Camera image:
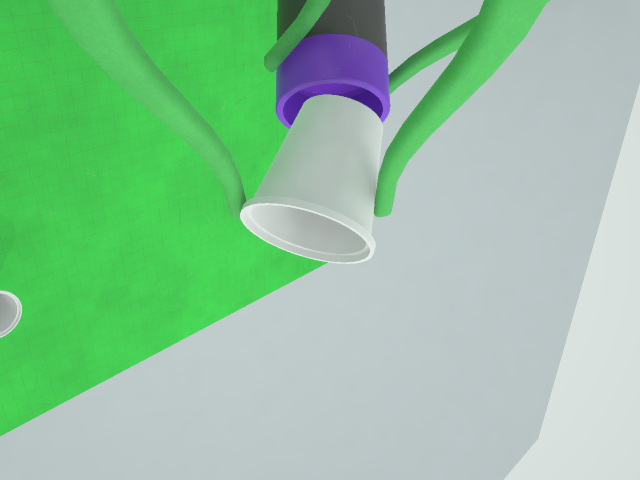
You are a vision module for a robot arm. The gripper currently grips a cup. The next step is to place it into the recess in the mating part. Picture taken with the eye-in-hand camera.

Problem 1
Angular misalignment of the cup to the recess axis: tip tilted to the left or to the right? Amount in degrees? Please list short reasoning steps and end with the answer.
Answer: Tip at (342,120)
30 mm back along its center line: (313,211)
If it were straight, that would be at (344,216)
The difference has a component of 30.7 px to the left
At about 3.65 px/mm, that's 30.7 / 3.65 = 8.4 mm
Its tail end leans asin(8.4 / 30) = 16° that way, so its tip points to the right
So: right, 16 degrees
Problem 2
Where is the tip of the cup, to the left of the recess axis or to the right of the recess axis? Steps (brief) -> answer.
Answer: Tip at (342,120), recess at (332,112)
Gap along the axis ≈ 12.9 mm
Pushed straight in, it lands at (341,82)
Its miss has a component of 8.8 px to the right
Scale that way ≈ 3.22 px/mm
Offset = 8.8 / 3.22 = 2.7 mm
So: right
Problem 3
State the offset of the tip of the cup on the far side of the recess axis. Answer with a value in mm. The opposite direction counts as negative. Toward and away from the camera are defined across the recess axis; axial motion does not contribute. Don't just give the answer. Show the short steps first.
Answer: Tip at (342,120), recess at (332,112)
Gap along the axis ≈ 12.9 mm
Pushed straight in, it lands at (341,82)
Its miss has a component of 29.3 px nearer to the camera
Scale that way ≈ 1.79 px/mm
Offset = 29.3 / 1.79 = 16.4 mm
So: -16.4
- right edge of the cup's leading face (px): (382,129)
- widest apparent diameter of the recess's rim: 100 px
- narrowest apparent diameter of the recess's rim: 53 px
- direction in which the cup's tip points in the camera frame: [0.27, -0.90, 0.33]
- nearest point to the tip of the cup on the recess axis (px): (333,147)
